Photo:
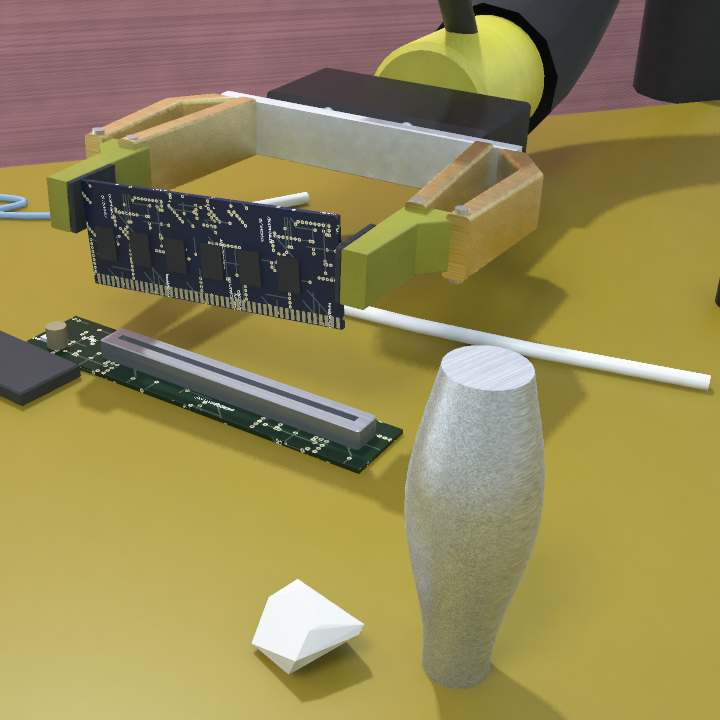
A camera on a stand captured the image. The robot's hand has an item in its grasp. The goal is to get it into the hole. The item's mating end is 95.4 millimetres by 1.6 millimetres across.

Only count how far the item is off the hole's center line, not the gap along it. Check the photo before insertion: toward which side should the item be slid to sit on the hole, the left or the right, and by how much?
The right, 5.4 mm
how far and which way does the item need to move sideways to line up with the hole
5.4 mm right
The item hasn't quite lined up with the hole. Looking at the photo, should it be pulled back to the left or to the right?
It should be pulled back to the right.
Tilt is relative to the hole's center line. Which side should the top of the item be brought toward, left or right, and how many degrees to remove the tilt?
Right, 4°
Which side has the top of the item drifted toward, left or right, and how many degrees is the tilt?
Left, 4°
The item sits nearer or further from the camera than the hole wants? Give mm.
Further, 2.5 mm.
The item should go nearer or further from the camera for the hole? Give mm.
Nearer, 2.5 mm.
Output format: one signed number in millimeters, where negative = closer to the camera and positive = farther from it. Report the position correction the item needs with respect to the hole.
-2.5
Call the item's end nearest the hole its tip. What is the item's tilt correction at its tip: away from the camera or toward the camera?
The tip needs 3° away from the camera.
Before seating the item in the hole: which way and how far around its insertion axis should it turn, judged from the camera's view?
clockwise 3°
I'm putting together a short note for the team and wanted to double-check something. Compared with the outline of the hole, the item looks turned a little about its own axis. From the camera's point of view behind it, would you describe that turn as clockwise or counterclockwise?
Counterclockwise
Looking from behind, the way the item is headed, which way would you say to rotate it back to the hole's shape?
Clockwise.
